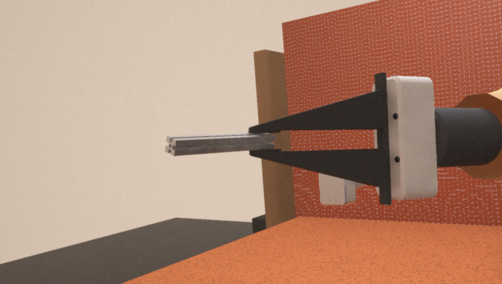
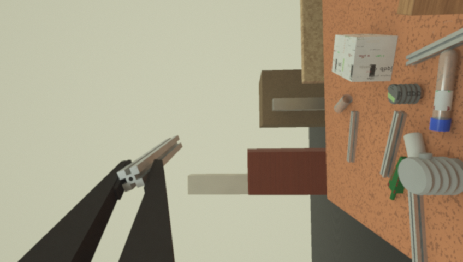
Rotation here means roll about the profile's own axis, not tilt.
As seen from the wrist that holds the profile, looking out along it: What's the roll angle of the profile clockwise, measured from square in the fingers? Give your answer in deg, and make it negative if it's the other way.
-19
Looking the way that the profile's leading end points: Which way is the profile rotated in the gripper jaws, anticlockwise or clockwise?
anticlockwise
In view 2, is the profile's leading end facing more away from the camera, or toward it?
away
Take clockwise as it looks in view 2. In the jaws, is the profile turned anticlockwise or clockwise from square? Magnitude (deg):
anticlockwise, 19°
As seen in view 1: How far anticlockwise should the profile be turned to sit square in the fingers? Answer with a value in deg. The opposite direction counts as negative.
19
